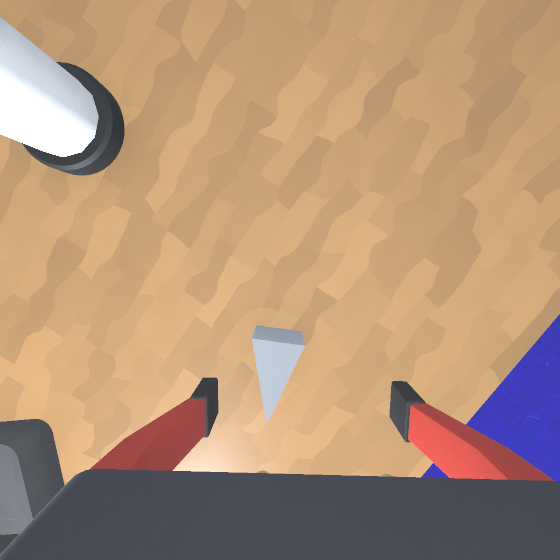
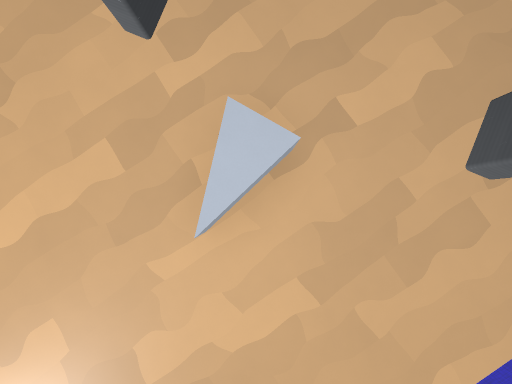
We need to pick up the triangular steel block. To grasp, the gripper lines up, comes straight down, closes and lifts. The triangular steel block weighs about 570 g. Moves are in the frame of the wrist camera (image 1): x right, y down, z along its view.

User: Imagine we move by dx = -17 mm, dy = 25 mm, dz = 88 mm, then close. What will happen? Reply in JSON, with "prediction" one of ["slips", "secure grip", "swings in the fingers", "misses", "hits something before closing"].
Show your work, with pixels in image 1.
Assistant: Open fingertips: [223, 379] and [329, 381]
Their height above the table: 34 mm
Way in: clear.
The fingers overlap it by 6 mm from their tips.
Width at the pads: 29 mm
Once gripped, the pads press on it about 15° from head-on.
Weight: about 570 g
Center of mass: [275, 360], 12 mm horizontally from the middle of where it's gripped
The pads can hold that.
Answer: {"prediction": "secure grip"}
